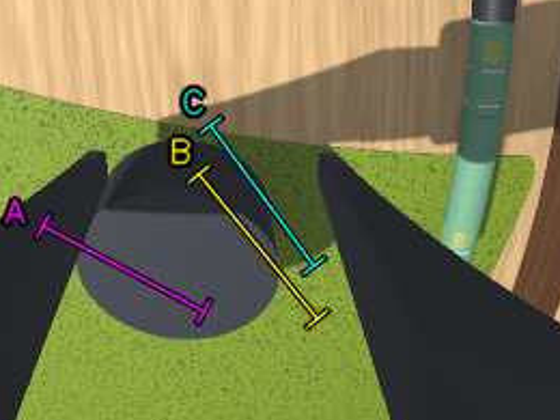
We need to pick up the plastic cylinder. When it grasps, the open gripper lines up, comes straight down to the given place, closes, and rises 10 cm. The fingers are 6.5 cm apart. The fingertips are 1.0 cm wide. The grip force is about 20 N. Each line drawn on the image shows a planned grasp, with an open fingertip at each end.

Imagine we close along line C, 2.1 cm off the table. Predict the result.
It slips out as the fingers close.
